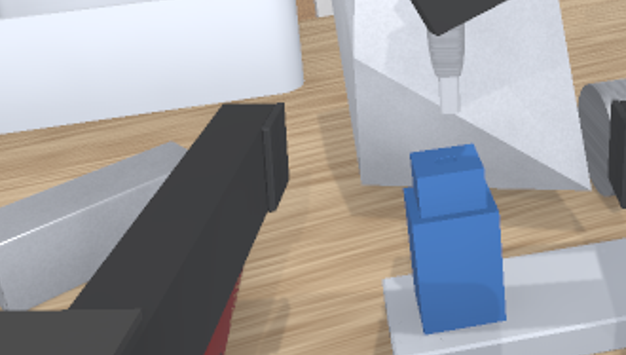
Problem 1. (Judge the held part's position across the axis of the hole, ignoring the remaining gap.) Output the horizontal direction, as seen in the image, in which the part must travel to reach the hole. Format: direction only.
left
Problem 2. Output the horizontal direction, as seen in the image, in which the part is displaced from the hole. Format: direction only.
right
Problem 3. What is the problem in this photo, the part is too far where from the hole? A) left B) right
B
